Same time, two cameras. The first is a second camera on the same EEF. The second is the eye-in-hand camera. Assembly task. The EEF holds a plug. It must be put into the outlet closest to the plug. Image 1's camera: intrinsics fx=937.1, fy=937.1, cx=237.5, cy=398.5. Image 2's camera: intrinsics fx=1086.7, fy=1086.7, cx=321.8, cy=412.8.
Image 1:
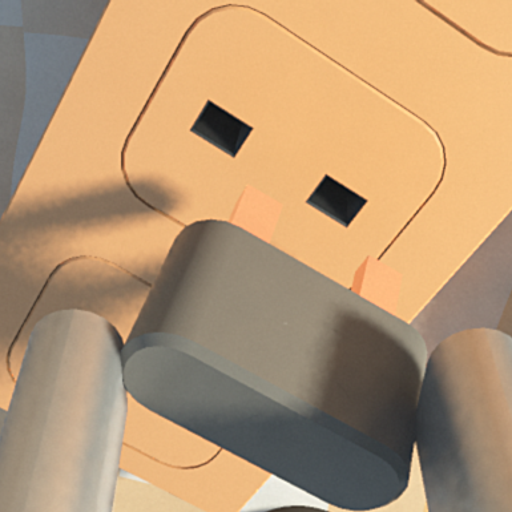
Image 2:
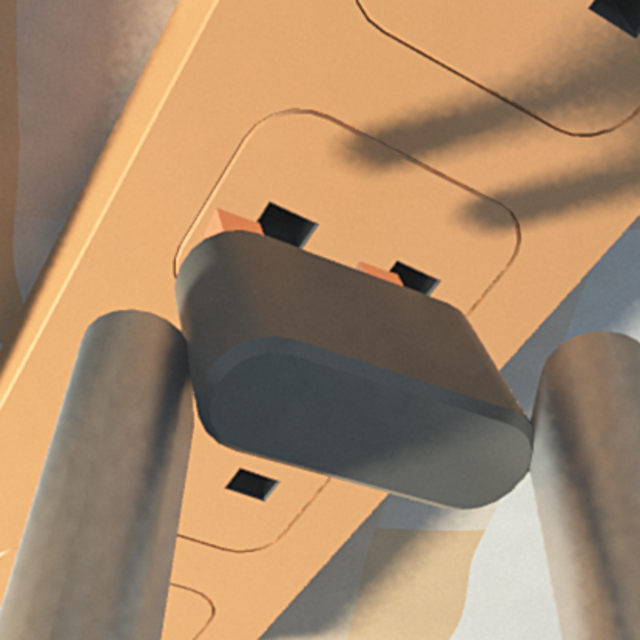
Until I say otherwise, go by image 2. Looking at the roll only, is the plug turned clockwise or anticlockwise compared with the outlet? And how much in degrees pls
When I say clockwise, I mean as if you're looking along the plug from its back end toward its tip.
3 degrees anticlockwise
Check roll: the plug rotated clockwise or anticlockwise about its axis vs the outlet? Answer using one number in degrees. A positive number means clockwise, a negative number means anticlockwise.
-3
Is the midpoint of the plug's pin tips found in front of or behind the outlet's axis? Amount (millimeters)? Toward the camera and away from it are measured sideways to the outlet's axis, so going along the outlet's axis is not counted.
8.3 mm in front
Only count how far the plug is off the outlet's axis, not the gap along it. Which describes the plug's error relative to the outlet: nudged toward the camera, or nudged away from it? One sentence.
It's nudged toward the camera.
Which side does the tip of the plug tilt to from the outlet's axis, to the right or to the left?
Left
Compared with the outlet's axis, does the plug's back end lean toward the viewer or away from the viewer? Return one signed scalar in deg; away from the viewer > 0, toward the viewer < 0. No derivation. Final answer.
-6
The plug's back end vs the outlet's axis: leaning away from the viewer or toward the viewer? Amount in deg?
6 degrees toward
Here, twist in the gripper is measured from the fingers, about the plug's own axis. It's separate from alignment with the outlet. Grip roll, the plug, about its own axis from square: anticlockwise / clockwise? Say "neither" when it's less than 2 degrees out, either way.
Clockwise
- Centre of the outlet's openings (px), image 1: (280, 166)
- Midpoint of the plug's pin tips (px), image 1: (320, 236)
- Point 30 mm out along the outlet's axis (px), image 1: (263, 258)
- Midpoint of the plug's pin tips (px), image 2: (303, 253)
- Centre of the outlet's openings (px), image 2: (348, 257)
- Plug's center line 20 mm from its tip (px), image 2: (333, 327)
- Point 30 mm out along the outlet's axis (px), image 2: (371, 392)
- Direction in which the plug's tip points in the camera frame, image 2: [-0.20, -0.58, 0.79]
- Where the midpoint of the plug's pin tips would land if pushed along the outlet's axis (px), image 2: (299, 217)
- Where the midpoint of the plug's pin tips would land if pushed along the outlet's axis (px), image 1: (322, 210)
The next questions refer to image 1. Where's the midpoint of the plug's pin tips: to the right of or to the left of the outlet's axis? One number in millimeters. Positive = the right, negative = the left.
7.8
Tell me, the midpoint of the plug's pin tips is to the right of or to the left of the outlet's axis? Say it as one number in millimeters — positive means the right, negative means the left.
7.8
